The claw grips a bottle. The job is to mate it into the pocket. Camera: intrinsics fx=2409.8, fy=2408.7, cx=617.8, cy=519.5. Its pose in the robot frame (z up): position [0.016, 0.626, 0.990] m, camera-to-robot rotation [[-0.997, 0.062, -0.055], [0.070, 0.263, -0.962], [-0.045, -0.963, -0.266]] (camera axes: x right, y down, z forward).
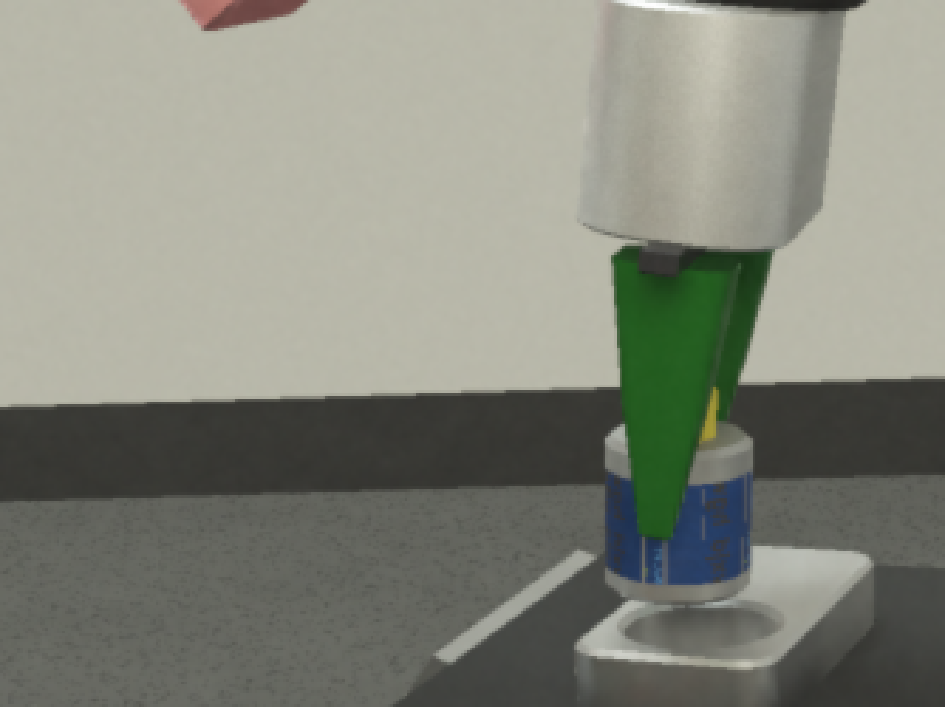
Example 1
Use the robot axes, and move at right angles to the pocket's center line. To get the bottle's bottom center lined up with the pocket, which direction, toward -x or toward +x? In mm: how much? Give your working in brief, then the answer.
Move to the right ≈ 5.9 mm, along [-1.00, 0.09, 0.00]
Move further from the camera ≈ -0.8 mm, along [-0.09, -1.00, 0.00]
x: 5.9 × -1.0 + -0.8 × -0.09 = -5.8 mm
So: 5.8 mm -x

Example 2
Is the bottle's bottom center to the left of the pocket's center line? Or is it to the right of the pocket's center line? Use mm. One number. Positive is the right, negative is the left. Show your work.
Bottom at [677, 584], pocket at [701, 622]
Gap along the axis ≈ 10.6 mm
Pushed straight in, it lands at [679, 622]
Its miss has a component of 21.9 px to the left
Scale that way ≈ 3.7 px/mm
Offset = 21.9 / 3.7 = 5.9 mm
So: -5.9

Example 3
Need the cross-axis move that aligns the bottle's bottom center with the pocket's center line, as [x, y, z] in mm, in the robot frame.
[-5.8, 1.3, 0.0]

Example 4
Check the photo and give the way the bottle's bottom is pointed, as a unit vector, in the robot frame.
[0.05, -0.03, -1.00]

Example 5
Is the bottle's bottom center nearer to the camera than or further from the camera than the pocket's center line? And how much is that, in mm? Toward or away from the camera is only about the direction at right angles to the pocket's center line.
Hard to tell from this view: somewhere between 5.0 mm nearer and 6.0 mm further. I'd look again from closer, or from another side.
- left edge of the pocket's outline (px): [624, 625]
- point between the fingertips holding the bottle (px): [672, 515]
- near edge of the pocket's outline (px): [702, 646]
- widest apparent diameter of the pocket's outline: 154 px
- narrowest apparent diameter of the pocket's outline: 47 px
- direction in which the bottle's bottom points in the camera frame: [0.00, 0.96, 0.29]
